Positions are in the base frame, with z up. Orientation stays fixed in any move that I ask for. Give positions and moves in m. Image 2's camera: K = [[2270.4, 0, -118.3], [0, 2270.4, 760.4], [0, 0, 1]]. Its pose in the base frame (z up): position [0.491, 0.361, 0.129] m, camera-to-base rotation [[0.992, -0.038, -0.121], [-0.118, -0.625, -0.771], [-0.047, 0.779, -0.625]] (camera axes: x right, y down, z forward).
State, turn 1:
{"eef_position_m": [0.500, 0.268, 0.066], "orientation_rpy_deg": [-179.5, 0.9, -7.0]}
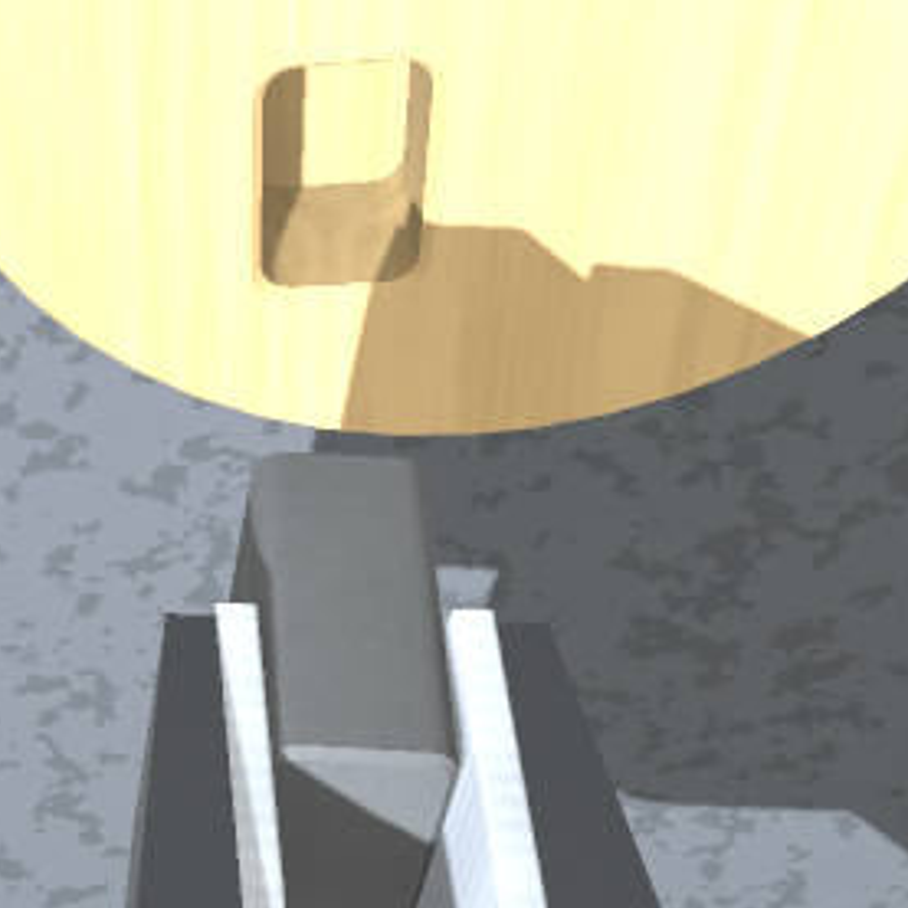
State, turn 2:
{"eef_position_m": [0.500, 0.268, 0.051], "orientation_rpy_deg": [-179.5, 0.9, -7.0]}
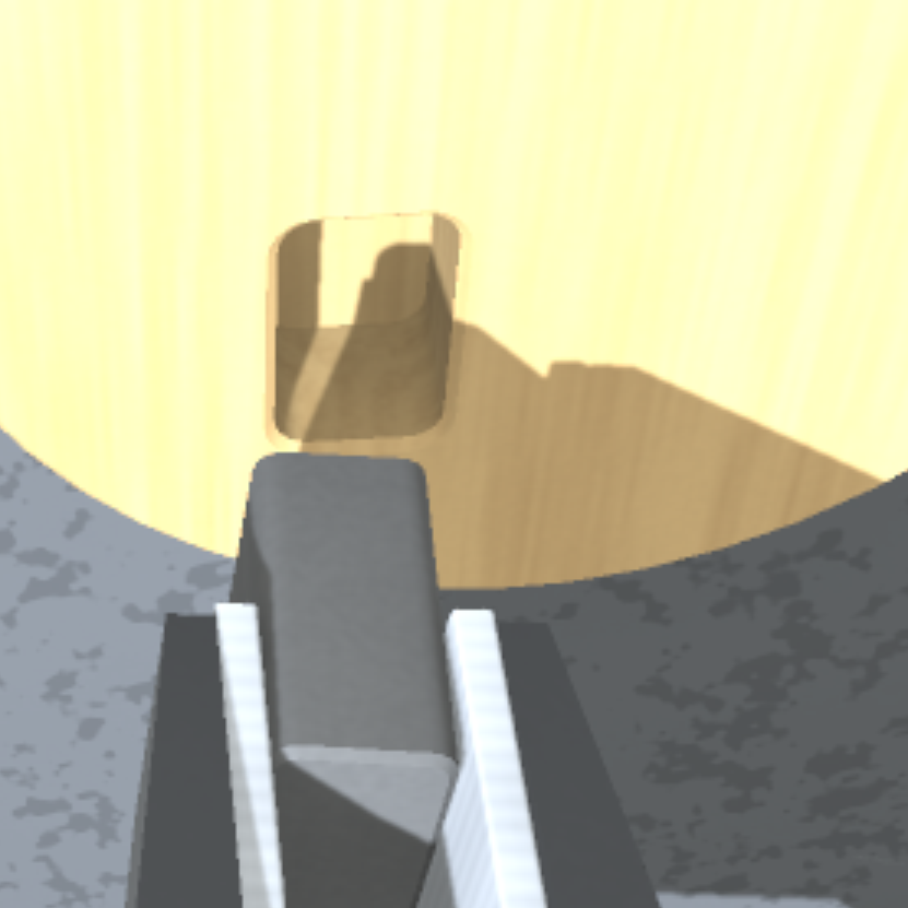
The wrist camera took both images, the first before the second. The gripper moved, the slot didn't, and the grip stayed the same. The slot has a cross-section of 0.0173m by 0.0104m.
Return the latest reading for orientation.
[-179.5, 0.9, -7.0]
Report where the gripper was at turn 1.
[0.500, 0.268, 0.066]
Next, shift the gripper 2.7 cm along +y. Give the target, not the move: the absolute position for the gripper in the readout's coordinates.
[0.500, 0.295, 0.051]
